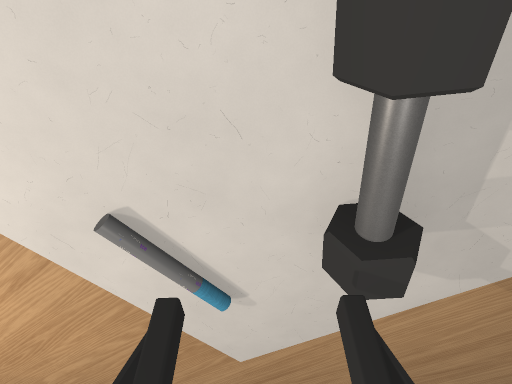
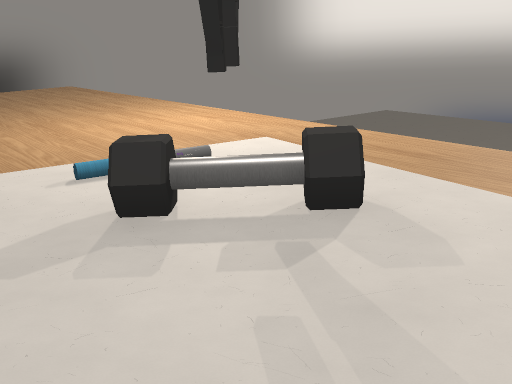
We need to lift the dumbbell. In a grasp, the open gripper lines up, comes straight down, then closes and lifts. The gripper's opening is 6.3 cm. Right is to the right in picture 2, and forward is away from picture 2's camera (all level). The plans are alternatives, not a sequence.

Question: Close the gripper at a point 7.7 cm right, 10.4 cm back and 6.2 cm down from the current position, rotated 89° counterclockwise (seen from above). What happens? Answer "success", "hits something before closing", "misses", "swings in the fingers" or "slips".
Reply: slips

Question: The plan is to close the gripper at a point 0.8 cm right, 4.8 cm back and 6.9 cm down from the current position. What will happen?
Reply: A finger hits the dumbbell on the way in.

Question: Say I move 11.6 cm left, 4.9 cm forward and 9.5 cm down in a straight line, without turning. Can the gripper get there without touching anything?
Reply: No

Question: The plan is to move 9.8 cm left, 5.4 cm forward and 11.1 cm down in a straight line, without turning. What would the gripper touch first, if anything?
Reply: The marker

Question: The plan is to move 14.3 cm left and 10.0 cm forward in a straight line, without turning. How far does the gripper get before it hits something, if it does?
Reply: All the way

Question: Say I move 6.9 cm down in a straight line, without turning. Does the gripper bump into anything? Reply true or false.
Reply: false

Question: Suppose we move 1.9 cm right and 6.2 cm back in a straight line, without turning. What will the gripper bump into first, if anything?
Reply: Nothing
